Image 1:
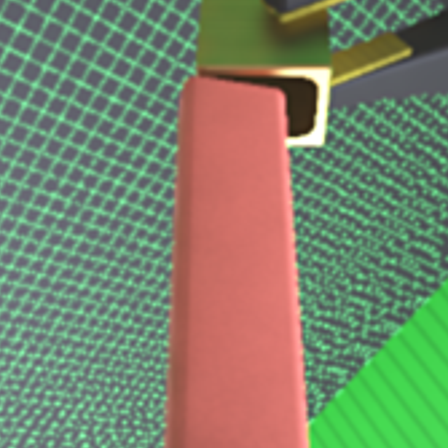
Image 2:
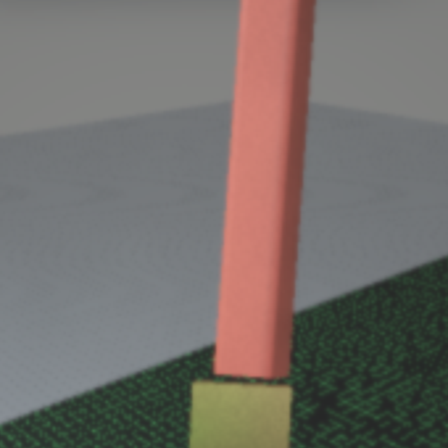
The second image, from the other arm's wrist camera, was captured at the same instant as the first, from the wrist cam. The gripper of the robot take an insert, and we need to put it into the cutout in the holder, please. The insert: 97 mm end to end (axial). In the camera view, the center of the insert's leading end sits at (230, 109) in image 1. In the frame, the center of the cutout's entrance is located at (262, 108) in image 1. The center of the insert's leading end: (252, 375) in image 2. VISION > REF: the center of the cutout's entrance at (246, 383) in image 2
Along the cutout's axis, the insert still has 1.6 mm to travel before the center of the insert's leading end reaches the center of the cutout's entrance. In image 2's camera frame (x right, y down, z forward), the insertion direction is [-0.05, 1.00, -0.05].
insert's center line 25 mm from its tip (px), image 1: (231, 210)
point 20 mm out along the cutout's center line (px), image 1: (260, 188)
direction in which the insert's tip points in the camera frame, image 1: [-0.01, -0.84, 0.54]
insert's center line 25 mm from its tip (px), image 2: (262, 235)
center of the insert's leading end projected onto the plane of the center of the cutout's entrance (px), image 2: (252, 383)
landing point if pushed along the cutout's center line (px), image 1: (230, 103)

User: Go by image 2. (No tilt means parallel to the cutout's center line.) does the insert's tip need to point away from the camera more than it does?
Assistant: no

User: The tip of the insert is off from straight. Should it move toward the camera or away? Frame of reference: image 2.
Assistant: toward

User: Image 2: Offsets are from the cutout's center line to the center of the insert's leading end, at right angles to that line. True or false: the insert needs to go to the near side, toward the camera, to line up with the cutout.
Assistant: True

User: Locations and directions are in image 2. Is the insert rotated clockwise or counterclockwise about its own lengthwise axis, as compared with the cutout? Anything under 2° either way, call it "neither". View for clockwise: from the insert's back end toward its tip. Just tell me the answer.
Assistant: clockwise

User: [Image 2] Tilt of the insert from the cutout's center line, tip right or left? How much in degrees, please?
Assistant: 1° left

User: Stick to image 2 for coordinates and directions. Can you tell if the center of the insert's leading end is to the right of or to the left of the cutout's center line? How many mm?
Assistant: 1.1 mm right

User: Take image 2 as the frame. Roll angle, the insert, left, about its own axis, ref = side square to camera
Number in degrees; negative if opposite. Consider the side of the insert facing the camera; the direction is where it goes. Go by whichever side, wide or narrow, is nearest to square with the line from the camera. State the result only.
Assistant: 14

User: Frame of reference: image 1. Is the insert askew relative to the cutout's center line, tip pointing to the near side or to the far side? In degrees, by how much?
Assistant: 2° to the far side

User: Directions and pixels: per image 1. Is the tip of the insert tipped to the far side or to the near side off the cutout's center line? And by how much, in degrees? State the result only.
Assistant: 2° to the far side

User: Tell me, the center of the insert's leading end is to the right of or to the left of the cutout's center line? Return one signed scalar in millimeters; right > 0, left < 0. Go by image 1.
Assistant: -5.5
